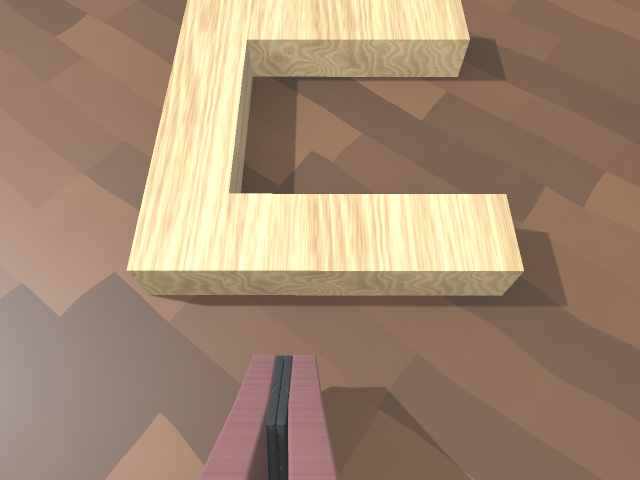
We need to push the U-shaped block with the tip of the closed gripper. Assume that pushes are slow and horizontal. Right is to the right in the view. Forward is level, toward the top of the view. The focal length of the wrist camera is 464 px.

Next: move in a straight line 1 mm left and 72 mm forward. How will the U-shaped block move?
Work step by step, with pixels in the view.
The push goes from (285, 384) to (290, 182).
In the view, it goes mostly up.
The center of mass is at (295, 126). Projected to the push's height, it's at (295, 120).
The push's line passes through the center of mass.
Pushing up, through the center of mass, slides it with almost no turn.
Answer: It slides along with almost no turn.
